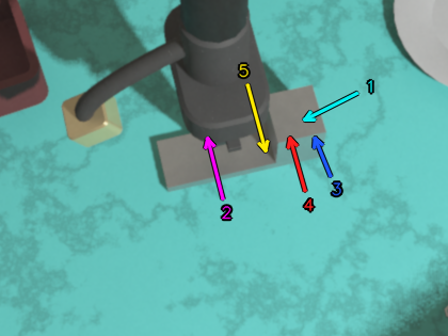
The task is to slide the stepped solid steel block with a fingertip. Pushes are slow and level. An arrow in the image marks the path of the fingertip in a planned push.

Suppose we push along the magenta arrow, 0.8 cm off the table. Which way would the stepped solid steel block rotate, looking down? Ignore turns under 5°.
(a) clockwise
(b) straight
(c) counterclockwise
a
